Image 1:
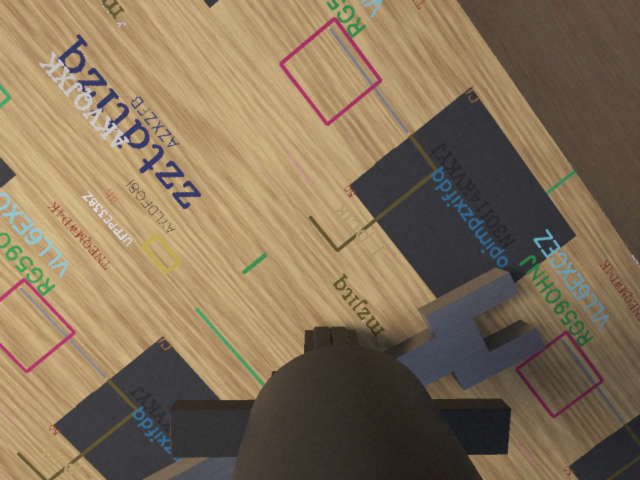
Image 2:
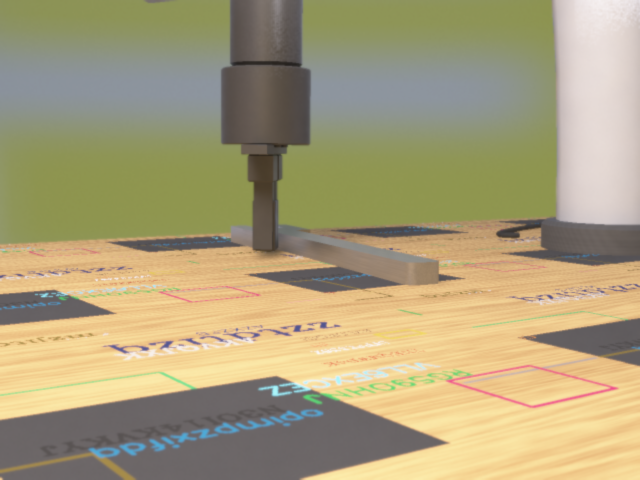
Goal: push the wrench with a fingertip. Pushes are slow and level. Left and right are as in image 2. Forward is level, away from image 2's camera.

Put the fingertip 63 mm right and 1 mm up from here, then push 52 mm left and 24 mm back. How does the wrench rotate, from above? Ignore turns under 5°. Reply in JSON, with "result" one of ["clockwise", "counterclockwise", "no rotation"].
{"result": "clockwise"}
